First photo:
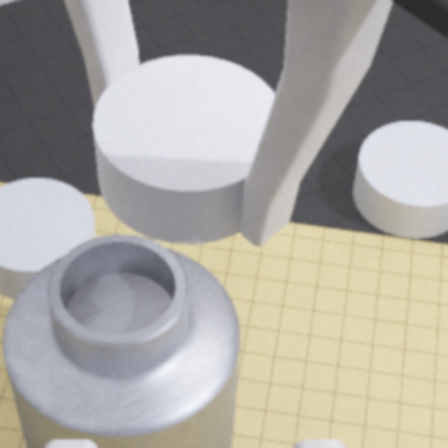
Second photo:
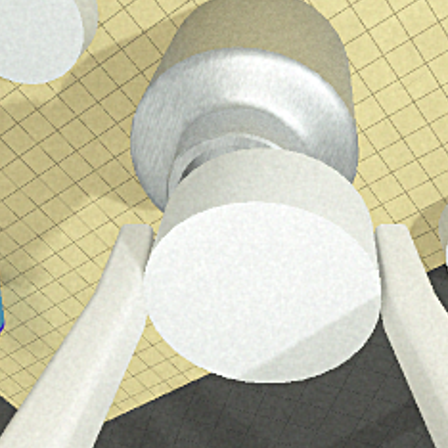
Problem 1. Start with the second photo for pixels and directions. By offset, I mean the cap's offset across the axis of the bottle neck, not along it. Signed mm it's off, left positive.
-9.6 mm

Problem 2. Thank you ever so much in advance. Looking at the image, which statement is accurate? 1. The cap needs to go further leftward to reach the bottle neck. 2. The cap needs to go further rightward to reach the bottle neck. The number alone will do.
1

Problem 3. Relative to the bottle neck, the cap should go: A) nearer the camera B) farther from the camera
B
